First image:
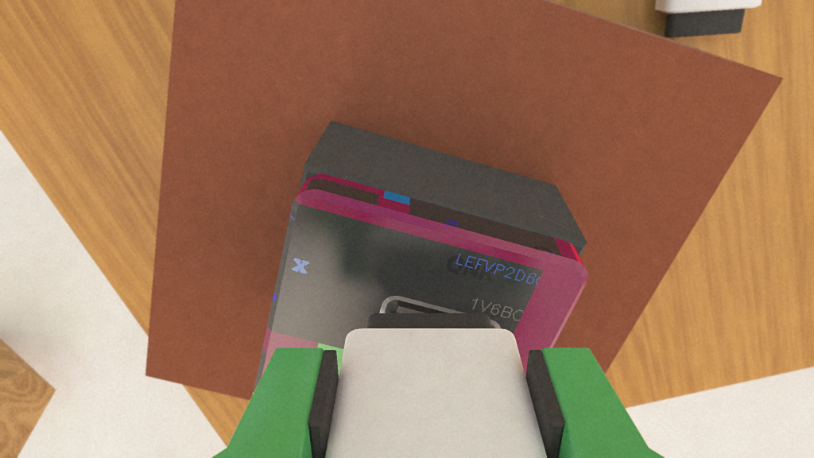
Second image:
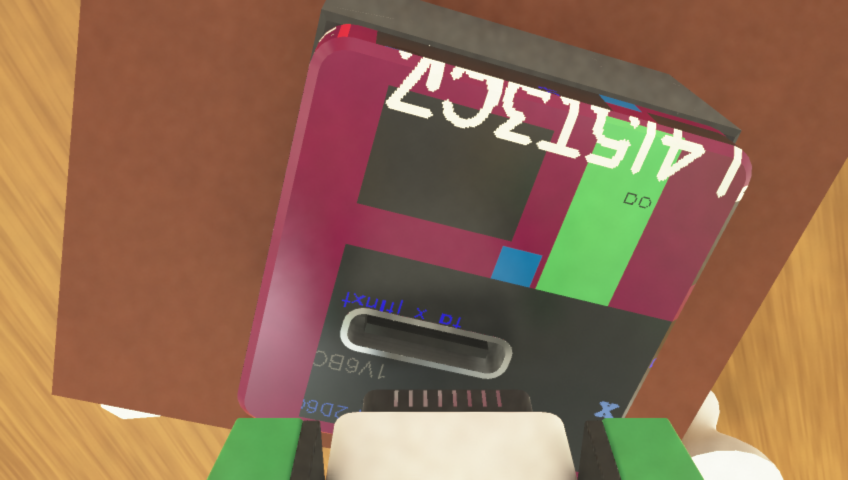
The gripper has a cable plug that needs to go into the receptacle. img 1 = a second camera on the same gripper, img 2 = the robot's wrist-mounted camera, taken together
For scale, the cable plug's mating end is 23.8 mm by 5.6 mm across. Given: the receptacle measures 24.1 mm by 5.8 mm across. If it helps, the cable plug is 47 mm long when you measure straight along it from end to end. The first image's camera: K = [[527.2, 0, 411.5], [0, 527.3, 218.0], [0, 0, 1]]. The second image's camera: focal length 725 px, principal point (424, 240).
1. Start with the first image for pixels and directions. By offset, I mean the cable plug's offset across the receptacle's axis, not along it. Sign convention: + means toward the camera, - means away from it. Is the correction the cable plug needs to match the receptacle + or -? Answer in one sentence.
The correction is -.
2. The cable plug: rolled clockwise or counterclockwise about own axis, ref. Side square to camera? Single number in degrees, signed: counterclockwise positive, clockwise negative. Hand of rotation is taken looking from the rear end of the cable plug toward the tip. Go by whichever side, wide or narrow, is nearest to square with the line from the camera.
-3
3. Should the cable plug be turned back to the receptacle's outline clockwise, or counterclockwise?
clockwise
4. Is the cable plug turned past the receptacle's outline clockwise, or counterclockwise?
counterclockwise
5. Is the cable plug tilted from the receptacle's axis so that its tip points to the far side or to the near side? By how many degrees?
0°
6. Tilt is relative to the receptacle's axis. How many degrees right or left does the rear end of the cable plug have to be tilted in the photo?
2° left.
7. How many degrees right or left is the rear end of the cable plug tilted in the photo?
2° right.
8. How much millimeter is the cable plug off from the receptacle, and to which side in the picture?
2 mm to the left
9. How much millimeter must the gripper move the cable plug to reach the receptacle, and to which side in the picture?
2 mm to the right
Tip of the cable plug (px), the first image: (428, 323)
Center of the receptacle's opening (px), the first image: (440, 322)
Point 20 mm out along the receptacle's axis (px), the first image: (442, 392)
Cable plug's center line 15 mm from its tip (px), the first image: (431, 379)
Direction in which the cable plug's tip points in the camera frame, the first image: [0.00, -0.45, 0.89]
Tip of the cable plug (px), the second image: (446, 403)
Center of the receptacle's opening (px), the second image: (427, 344)
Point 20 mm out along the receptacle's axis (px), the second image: (432, 438)
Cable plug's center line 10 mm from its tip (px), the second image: (448, 453)
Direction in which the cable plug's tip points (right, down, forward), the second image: [0.00, -0.45, 0.89]
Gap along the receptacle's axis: 7 mm
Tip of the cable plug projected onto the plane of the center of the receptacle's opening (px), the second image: (443, 372)
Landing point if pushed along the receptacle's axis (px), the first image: (428, 301)
